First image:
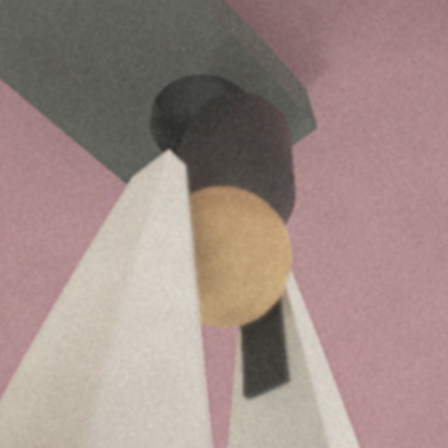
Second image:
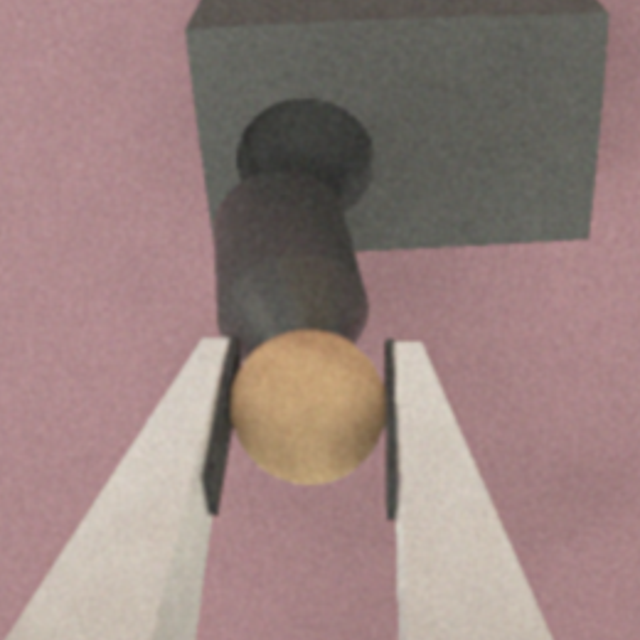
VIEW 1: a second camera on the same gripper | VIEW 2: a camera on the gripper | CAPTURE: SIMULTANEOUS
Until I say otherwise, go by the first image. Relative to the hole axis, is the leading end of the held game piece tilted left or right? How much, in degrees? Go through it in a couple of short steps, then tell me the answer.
Leading end at [238, 141]
50 mm back along its center line: [221, 253]
If it were straight, that would be at [243, 282]
The difference has a component of 22.6 px left
At about 5.71 px/mm, that's 22.6 / 5.71 = 4.0 mm
Its back end leans asin(4.0 / 50) = 5° that way, so its leading end points right
Final answer: 5 degrees right
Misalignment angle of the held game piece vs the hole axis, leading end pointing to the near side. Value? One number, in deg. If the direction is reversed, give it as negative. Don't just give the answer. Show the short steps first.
Leading end at [238, 141]
50 mm back along its center line: [221, 253]
If it were straight, that would be at [243, 282]
The difference has a component of 25.9 px to the near side
At about 4.18 px/mm, that's 25.9 / 4.18 = 6.2 mm
Its back end leans asin(6.2 / 50) = 7° that way, so its leading end points to the far side
Final answer: -7
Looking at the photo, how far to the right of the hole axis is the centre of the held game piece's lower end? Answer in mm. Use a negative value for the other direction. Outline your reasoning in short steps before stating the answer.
Leading end at [238, 141], hole at [202, 123]
Gap along the axis ≈ 12.5 mm
Pushed straight in, it lands at [237, 119]
Its miss has a component of 35.4 px right
Scale that way ≈ 3.7 px/mm
Offset = 35.4 / 3.7 = 9.6 mm
Final answer: +9.6
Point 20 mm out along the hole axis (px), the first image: [199, 161]
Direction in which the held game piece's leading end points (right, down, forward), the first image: [0.09, -0.55, 0.83]
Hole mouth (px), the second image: [305, 162]
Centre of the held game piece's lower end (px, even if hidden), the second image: [279, 227]
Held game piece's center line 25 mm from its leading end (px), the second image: [291, 304]
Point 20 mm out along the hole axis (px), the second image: [301, 211]
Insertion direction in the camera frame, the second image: [-0.03, -0.45, 0.89]
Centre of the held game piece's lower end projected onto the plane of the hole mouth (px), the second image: [282, 196]
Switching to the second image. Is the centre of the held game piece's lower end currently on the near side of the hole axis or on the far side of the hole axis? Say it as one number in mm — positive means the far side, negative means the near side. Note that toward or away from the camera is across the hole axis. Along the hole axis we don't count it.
+8.8
